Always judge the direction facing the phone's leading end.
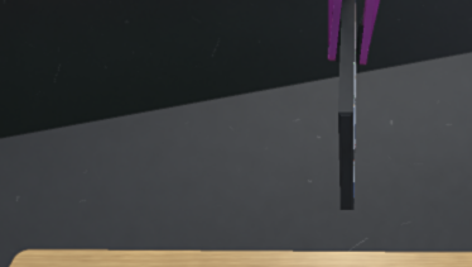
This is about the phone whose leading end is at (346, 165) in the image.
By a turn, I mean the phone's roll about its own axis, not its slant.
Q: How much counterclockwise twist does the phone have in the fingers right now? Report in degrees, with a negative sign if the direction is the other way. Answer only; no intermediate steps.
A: 7

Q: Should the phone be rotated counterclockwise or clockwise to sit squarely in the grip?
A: Clockwise
